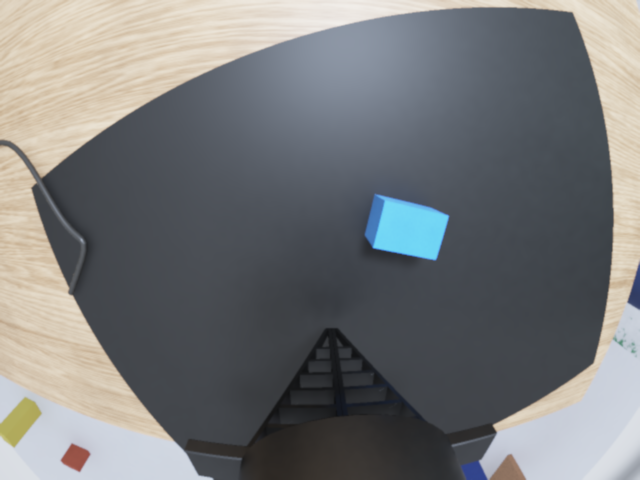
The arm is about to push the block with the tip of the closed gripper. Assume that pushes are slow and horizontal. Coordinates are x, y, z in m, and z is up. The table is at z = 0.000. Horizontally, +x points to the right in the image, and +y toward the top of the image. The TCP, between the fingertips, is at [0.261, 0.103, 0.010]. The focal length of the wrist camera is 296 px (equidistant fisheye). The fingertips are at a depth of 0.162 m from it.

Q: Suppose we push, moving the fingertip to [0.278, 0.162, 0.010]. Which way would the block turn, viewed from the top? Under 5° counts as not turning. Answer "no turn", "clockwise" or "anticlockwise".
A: clockwise

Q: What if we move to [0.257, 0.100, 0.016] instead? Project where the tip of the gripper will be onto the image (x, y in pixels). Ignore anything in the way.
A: [324, 342]
